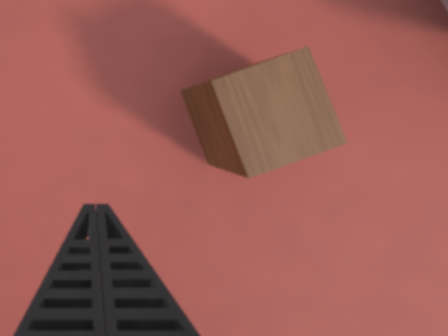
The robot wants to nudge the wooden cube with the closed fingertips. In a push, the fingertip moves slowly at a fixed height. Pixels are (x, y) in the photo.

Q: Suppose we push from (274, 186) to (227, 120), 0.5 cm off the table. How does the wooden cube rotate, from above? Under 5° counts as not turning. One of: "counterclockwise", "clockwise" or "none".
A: clockwise

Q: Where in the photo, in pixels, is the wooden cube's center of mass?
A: (251, 113)

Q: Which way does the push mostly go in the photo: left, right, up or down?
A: up
